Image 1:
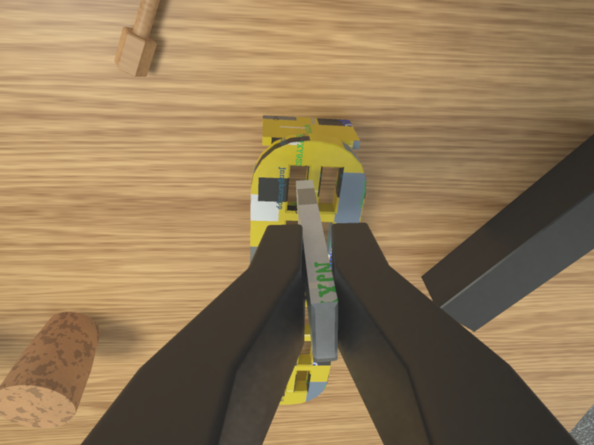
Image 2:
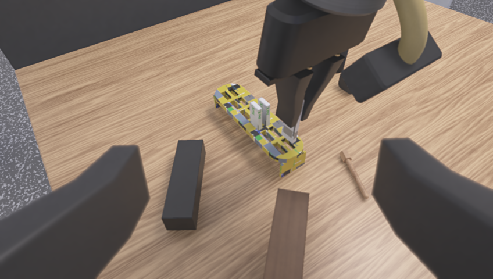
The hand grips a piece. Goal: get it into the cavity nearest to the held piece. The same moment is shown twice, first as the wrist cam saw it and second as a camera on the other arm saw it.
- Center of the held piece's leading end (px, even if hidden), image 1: (305, 202)
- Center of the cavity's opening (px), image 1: (297, 190)
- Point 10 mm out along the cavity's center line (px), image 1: (300, 205)
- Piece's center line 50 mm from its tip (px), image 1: (321, 311)
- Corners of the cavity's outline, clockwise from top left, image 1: (290, 166), (309, 167), (305, 212), (286, 211)
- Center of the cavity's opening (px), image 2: (288, 143)
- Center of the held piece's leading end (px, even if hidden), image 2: (288, 138)
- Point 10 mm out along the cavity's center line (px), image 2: (288, 137)
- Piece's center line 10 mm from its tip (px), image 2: (289, 131)
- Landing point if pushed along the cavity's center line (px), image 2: (287, 144)
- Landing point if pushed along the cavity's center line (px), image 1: (302, 187)

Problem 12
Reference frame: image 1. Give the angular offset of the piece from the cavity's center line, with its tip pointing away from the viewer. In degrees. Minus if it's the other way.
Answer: 4

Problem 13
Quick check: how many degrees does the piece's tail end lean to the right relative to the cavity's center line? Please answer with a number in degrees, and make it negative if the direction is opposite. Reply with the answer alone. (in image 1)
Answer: 0

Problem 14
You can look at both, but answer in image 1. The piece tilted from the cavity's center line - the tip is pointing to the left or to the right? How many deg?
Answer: 0°

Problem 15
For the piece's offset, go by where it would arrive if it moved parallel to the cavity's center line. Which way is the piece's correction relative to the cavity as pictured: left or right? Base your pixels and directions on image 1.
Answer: Left

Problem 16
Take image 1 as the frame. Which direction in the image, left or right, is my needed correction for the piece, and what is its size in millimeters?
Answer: Left, 1.7 mm

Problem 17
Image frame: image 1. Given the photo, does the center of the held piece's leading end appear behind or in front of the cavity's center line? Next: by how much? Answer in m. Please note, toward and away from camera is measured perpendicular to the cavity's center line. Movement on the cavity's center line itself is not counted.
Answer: In front, 0.0008 m

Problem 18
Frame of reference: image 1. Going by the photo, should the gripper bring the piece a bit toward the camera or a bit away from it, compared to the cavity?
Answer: A bit away from the camera, 0.8 mm.

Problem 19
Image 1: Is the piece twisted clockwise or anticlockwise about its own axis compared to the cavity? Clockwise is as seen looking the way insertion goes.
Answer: Anticlockwise

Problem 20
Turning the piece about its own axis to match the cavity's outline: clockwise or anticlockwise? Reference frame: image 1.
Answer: Clockwise

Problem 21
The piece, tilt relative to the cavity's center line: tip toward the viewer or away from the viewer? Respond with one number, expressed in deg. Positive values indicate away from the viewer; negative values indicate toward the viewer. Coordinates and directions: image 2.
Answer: 2
